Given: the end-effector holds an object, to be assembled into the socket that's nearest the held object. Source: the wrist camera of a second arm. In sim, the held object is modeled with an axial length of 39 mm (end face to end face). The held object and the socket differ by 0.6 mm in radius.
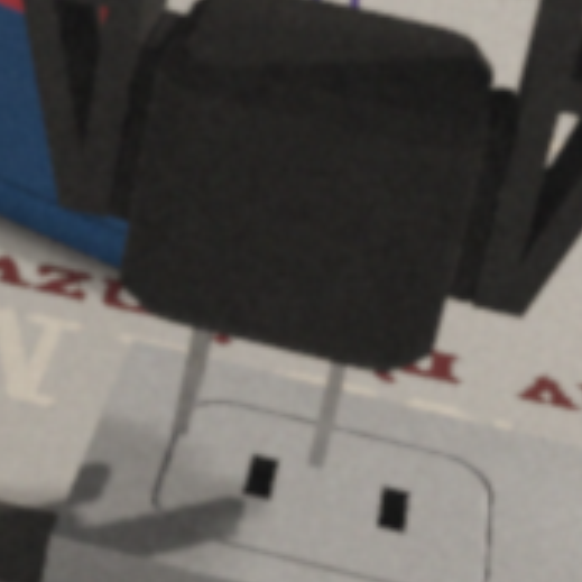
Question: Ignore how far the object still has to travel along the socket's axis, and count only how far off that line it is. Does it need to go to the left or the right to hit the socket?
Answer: right
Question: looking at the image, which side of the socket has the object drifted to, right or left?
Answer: left
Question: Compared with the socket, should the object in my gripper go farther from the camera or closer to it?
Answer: It should go farther from the camera.
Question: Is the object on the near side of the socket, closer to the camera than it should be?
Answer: Yes
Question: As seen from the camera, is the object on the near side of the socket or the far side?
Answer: near
